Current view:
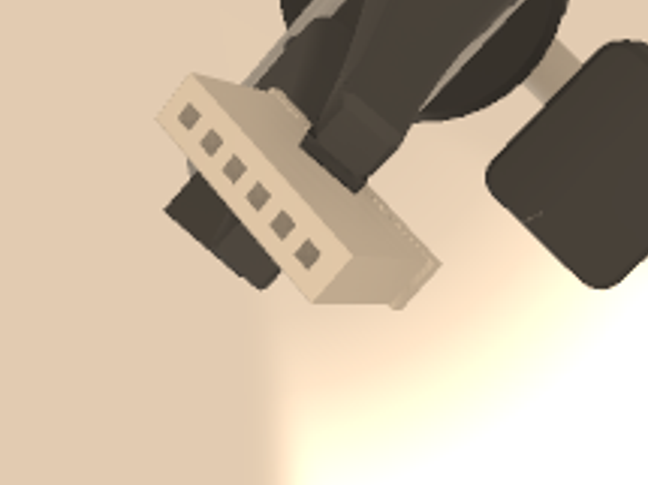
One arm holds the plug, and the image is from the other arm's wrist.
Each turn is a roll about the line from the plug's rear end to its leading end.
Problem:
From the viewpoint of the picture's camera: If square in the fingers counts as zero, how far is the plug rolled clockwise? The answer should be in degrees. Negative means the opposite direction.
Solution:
-3
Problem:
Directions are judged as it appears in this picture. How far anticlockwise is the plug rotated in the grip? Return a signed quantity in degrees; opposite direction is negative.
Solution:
3
